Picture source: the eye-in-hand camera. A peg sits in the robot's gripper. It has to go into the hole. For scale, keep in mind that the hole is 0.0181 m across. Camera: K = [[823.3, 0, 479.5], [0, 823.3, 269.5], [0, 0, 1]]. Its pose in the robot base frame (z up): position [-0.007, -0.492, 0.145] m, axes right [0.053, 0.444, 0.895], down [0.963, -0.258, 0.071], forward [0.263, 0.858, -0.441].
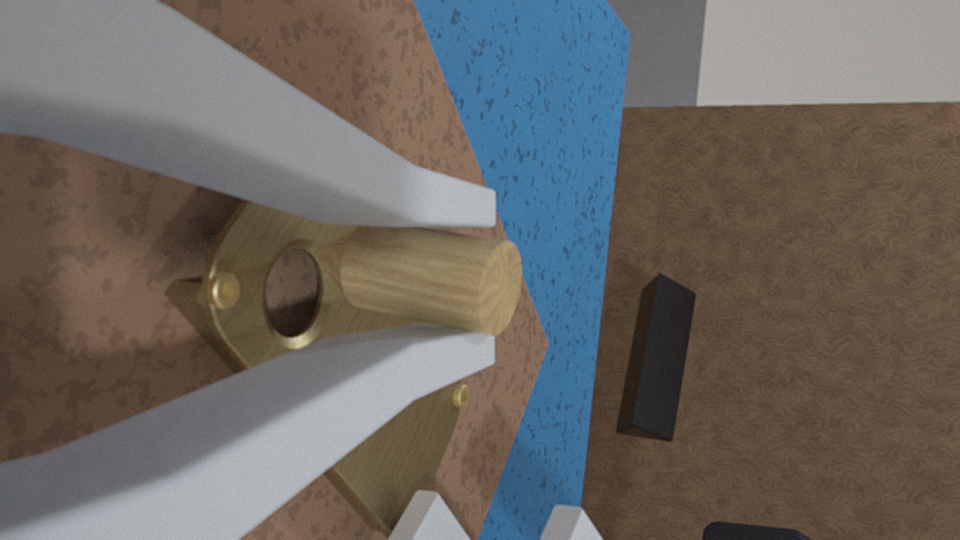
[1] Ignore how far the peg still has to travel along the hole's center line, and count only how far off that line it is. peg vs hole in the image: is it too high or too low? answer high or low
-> high
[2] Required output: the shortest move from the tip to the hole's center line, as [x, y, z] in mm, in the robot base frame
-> [6.8, -4.9, 0.0]
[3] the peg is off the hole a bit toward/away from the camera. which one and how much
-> away, 2 mm
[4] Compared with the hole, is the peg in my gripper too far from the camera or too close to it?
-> It's too far from the camera.
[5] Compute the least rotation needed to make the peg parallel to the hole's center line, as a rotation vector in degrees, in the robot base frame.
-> [-2, -5, 0]
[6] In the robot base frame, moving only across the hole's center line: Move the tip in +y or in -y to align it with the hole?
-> -y
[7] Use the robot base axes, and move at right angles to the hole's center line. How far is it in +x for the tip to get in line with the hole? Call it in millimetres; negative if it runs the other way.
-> 7
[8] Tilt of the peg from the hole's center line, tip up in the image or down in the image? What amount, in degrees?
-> 5 degrees up
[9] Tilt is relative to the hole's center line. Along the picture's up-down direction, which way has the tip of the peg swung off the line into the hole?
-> Upward
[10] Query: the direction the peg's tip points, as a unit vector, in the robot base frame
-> [-0.08, 0.03, -1.00]
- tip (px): (325, 255)
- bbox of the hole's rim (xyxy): [269, 248, 327, 338]
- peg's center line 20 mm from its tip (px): (409, 271)
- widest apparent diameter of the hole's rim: 90 px
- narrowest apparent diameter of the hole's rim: 57 px
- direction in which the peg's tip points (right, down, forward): [-0.88, -0.16, 0.44]
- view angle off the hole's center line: 52 degrees
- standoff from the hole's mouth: 4 mm
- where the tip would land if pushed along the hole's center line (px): (311, 254)
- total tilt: 5 degrees
